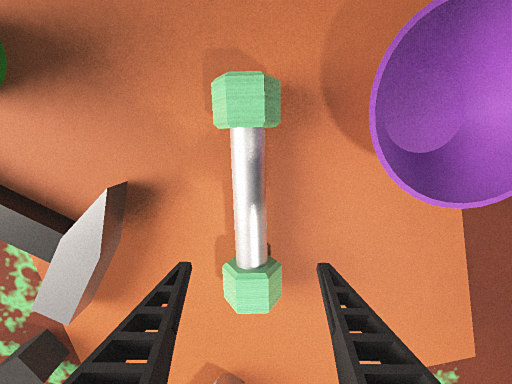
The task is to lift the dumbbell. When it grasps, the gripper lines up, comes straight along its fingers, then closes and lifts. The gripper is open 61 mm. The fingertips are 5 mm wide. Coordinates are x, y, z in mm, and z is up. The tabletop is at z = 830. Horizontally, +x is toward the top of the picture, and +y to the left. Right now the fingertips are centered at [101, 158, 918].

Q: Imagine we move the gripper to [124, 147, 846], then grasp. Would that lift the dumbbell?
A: Yes

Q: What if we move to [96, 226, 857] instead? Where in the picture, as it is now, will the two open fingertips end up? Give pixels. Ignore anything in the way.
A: [117, 231] and [202, 231]

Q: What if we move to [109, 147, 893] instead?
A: [219, 231] and [326, 232]

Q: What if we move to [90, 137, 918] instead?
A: [234, 284] and [357, 285]

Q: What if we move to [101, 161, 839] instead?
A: [211, 216] and [289, 216]
